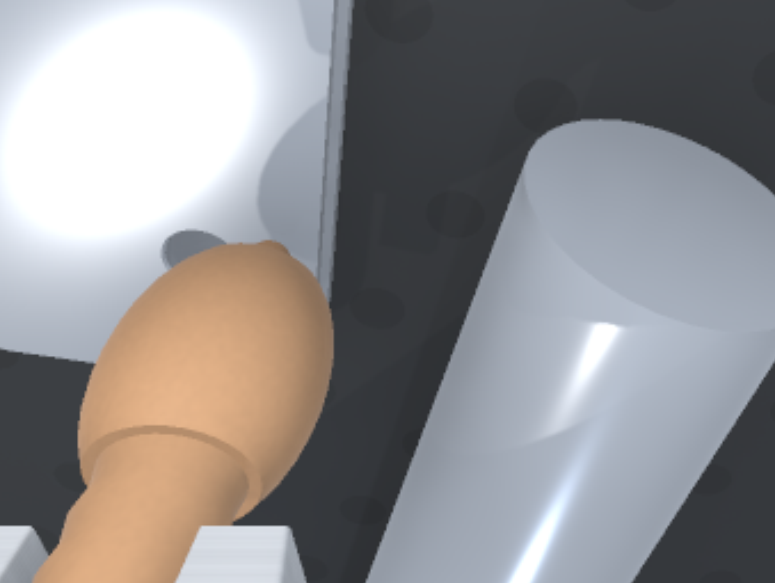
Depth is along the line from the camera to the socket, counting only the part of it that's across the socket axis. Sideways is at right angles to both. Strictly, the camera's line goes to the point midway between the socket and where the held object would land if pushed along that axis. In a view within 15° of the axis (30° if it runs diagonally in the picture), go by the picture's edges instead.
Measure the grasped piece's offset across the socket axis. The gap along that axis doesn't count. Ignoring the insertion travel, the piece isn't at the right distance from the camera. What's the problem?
It's too close to the camera.

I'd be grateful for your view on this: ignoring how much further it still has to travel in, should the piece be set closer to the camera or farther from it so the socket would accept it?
farther

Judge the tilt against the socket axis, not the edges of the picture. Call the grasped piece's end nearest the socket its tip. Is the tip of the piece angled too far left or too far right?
Too far left

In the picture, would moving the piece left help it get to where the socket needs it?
Yes
